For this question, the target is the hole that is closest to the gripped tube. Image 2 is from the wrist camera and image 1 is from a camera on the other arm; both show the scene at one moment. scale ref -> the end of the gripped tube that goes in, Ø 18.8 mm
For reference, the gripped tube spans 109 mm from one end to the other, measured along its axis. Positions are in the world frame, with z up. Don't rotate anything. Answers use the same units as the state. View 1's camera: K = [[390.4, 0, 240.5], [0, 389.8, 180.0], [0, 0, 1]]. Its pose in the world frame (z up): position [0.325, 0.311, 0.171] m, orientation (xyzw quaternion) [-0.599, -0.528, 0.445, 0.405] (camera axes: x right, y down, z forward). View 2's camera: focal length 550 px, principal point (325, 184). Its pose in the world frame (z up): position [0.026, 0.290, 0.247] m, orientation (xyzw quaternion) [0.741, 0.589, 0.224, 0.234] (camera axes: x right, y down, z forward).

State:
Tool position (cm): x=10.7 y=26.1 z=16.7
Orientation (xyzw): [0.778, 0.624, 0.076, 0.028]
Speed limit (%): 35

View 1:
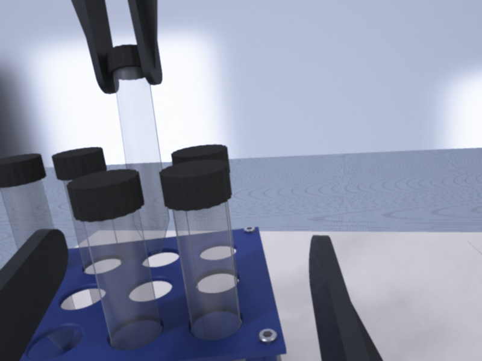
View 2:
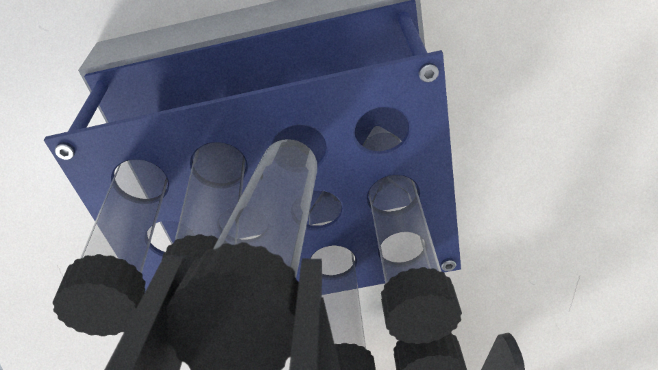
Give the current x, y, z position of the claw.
x=10.7 y=26.1 z=16.7
